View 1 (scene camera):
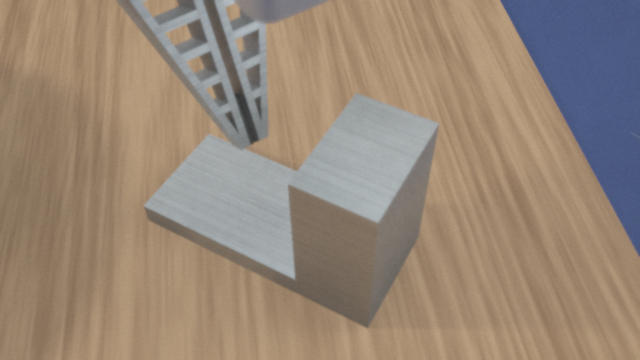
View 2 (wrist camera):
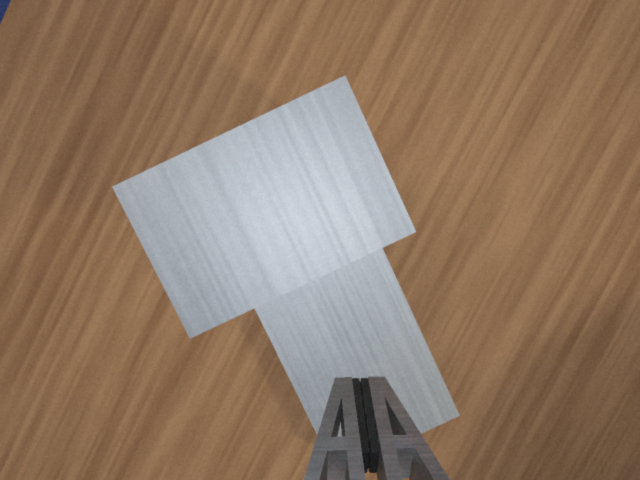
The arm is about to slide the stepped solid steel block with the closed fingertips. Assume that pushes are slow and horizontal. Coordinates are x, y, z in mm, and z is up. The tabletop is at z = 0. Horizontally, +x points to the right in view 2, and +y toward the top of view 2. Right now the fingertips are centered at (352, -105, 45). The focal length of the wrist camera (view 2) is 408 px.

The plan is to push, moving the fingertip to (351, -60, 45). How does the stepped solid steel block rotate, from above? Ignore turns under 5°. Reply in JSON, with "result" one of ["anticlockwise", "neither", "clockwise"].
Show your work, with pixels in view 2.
The push goes from (359, 388) to (356, 182).
In view 2, it goes mostly up.
The center of mass is at (302, 252). Projected to the push's height, it's at (300, 262).
The push's line passes right of the center of mass.
Pushing up, right of the center of mass, turns it counterclockwise.
Answer: {"result": "anticlockwise"}

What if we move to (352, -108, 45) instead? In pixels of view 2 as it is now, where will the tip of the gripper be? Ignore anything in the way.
(359, 401)

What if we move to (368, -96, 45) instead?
(431, 344)
